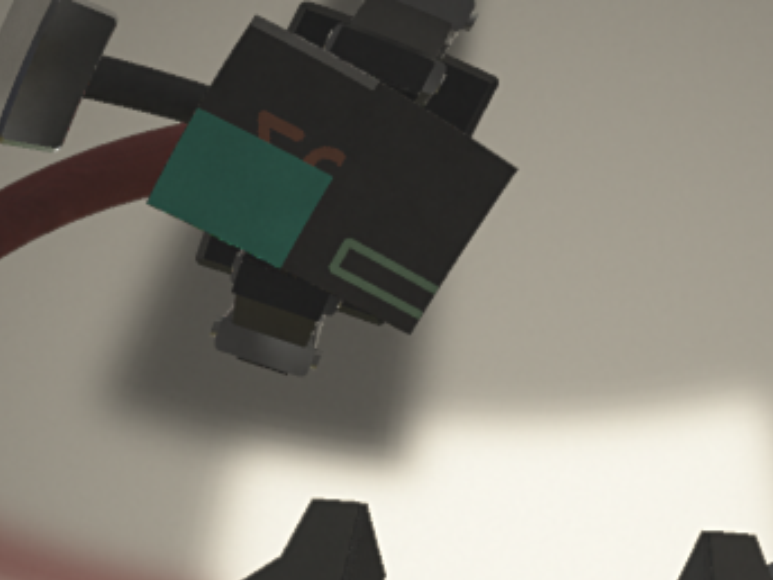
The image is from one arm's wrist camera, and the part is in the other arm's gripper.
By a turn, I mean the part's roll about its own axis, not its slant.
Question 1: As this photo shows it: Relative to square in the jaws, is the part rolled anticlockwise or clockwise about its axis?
clockwise
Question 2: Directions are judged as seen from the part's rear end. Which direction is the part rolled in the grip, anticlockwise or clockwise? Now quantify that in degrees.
anticlockwise, 9°
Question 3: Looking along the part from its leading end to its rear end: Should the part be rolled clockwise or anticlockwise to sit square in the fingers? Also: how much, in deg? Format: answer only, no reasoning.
anticlockwise, 9°
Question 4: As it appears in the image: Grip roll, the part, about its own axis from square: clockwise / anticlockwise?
clockwise
